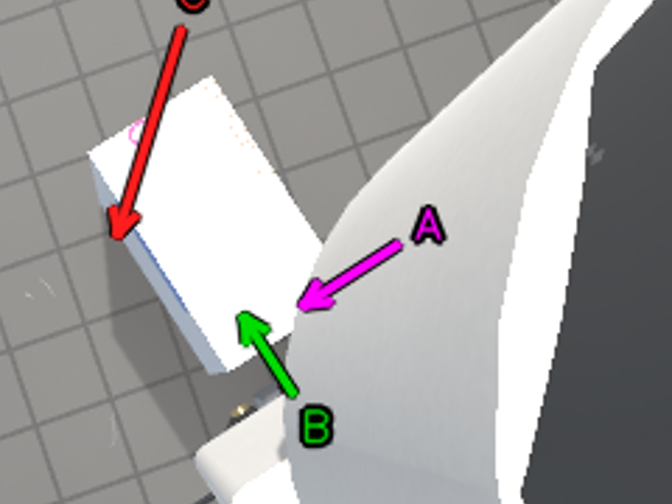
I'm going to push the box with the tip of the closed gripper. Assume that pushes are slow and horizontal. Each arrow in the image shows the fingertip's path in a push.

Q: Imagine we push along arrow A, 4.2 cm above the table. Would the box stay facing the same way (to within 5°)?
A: No.
